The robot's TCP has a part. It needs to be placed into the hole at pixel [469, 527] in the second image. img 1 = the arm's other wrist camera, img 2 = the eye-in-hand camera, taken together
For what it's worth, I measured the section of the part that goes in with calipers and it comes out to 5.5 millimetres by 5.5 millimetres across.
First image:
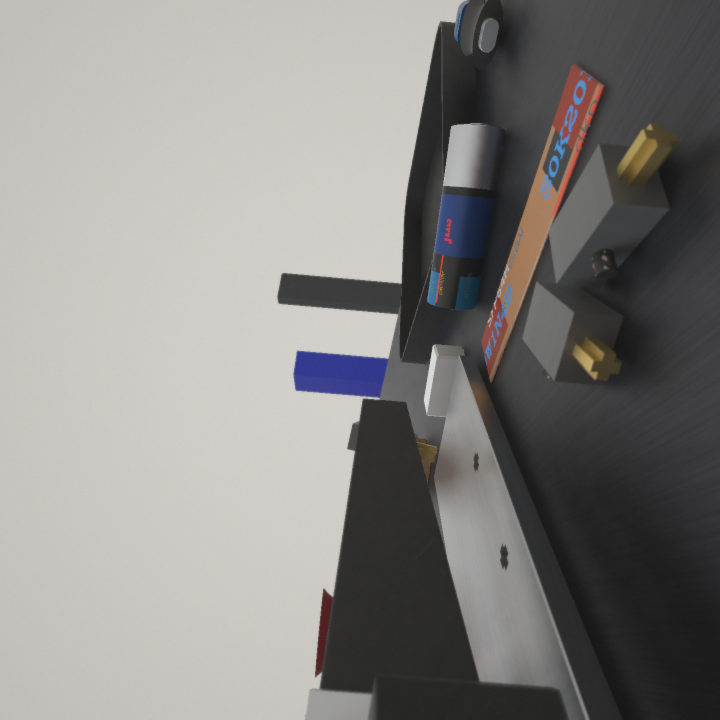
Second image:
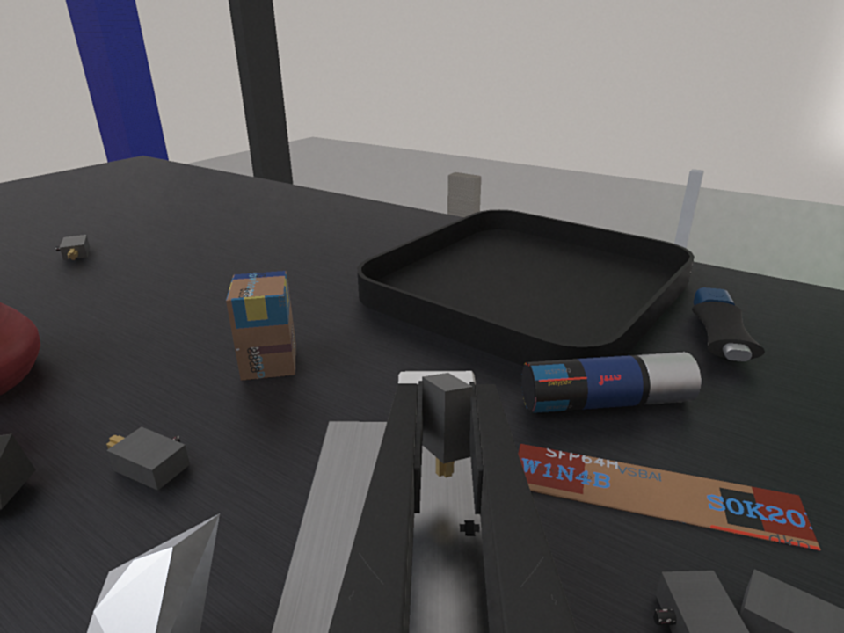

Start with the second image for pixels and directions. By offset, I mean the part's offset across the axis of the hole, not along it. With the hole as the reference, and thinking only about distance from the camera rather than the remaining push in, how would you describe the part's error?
Further from the camera than the target

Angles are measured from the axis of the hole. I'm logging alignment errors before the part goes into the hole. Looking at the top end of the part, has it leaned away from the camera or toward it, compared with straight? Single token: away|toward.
away

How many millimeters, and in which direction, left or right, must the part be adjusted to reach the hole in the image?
8.4 mm, right

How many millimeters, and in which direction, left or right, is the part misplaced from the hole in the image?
8.4 mm, left

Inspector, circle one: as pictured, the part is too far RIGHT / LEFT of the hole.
Left

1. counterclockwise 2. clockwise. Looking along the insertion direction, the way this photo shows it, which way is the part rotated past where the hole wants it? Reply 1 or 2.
1

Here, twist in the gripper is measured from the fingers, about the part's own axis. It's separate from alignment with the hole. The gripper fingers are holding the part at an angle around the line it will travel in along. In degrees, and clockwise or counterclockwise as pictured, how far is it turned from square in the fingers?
29 degrees, counterclockwise
